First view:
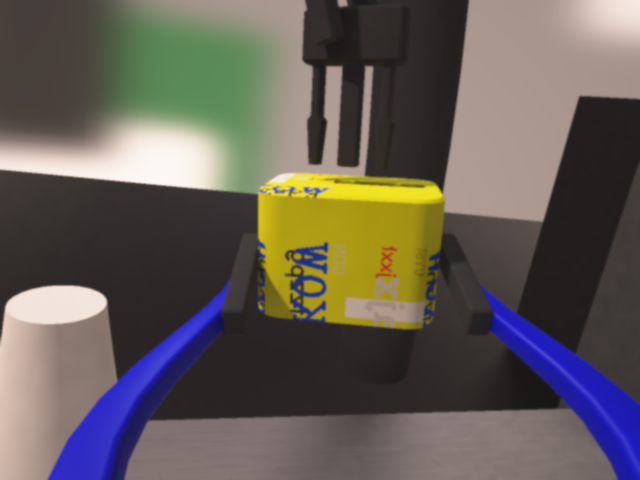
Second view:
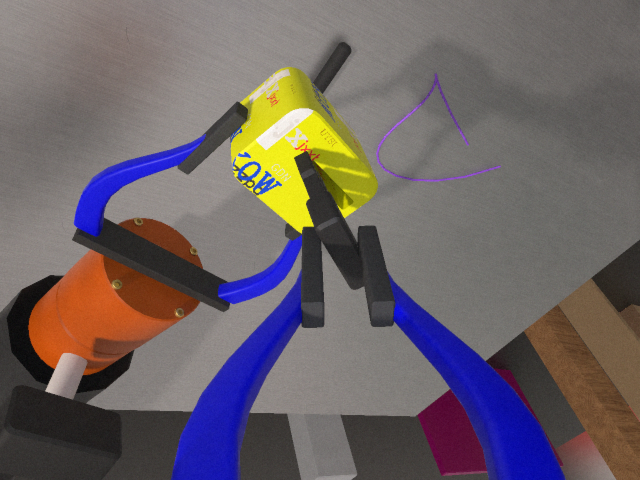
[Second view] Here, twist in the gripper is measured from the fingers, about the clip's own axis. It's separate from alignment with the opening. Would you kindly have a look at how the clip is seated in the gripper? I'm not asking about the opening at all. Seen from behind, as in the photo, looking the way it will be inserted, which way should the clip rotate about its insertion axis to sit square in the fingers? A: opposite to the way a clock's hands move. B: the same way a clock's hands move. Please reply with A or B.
B
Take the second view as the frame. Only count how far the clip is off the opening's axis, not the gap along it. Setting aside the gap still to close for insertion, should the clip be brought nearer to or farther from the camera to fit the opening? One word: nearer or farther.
farther
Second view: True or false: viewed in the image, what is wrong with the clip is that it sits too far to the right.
False
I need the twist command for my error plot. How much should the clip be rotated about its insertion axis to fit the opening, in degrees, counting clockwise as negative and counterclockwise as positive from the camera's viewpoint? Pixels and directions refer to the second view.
14°
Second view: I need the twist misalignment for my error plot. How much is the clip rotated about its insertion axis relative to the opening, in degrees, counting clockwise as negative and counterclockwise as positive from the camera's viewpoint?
-14°
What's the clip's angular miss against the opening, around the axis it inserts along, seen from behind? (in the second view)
14 degrees clockwise
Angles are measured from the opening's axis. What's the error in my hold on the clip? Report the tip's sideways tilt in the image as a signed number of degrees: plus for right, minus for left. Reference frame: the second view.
-4°
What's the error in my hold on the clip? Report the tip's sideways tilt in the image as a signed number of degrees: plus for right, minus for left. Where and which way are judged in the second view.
-4°
